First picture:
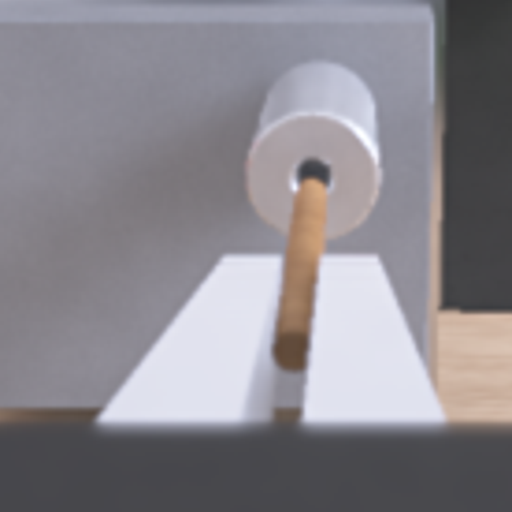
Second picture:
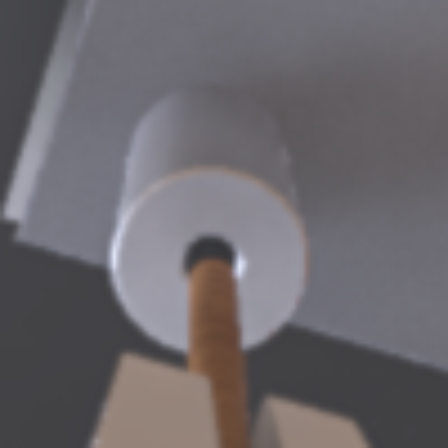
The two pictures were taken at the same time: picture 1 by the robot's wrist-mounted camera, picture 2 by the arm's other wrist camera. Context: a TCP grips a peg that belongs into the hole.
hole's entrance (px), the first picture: [312, 177]
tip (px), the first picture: [311, 195]
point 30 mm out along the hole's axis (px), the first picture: [304, 250]
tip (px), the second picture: [213, 282]
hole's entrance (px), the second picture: [210, 263]
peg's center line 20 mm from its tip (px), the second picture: [216, 371]
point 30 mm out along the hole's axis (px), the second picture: [214, 396]
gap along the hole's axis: 6.5 mm
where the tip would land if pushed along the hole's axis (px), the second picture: [212, 258]
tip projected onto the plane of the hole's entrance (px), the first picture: [312, 181]

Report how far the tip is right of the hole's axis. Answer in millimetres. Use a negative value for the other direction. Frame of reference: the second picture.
0.2

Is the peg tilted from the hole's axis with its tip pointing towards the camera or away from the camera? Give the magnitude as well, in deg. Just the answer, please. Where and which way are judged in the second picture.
0°
